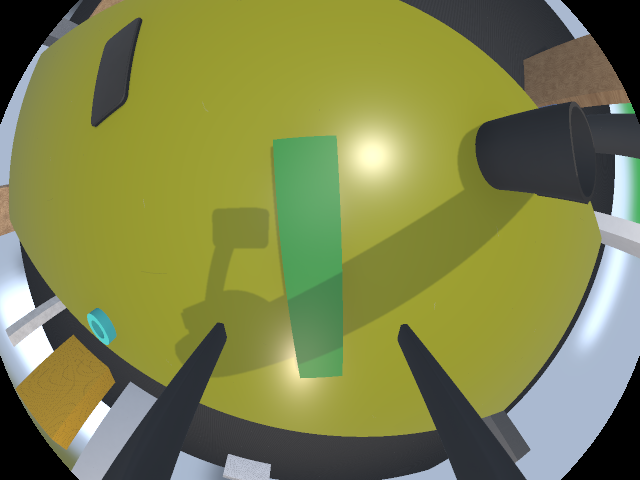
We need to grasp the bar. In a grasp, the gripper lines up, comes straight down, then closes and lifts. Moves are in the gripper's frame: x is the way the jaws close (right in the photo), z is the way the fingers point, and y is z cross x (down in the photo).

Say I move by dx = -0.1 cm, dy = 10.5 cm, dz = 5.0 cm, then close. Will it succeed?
No.

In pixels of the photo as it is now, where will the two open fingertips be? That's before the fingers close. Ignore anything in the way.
(262, 377) and (361, 377)

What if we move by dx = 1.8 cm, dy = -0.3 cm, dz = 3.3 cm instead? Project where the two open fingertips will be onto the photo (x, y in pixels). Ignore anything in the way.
(264, 300) and (406, 298)

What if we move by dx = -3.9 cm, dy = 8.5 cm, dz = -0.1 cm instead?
(207, 397) and (328, 410)
